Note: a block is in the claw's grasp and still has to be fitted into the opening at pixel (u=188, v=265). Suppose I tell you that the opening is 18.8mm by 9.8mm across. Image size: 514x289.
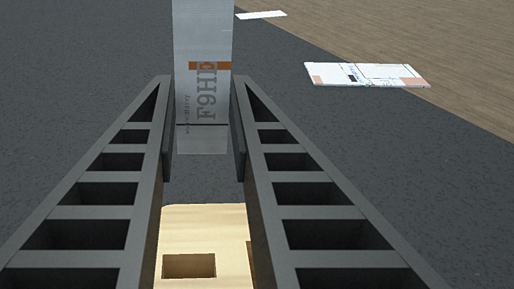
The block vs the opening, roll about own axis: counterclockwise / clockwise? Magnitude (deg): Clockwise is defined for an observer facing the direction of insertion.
clockwise, 1°

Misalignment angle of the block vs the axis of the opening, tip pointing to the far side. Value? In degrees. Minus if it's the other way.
0

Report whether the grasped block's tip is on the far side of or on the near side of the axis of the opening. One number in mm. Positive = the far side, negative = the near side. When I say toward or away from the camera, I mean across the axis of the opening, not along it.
10.1
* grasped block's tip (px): x=201, y=148
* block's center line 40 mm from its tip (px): x=202, y=24
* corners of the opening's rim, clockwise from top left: x=162, y=254, x=214, y=253, x=216, y=277, x=161, y=279
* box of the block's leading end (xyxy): [177, 142, 226, 154]
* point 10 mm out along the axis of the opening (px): x=188, y=246
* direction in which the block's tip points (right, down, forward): [0.00, 0.86, 0.51]

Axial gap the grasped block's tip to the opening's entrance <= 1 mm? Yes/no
no
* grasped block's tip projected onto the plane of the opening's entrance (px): x=201, y=241
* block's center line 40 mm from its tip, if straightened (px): x=202, y=24
